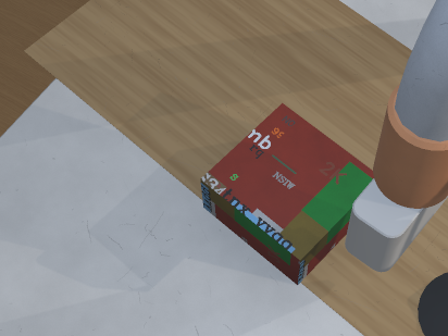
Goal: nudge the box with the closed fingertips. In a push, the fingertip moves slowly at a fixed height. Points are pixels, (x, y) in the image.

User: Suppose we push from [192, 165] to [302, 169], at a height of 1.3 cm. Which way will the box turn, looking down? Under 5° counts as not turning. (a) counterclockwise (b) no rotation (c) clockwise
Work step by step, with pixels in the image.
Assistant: In the image, it goes mostly right.
The center of mass is at [289, 192]. Projected to the push's height, it's at [289, 199].
The push's line passes above the center of mass.
Pushing right, above the center of mass, turns it clockwise.
Answer: c
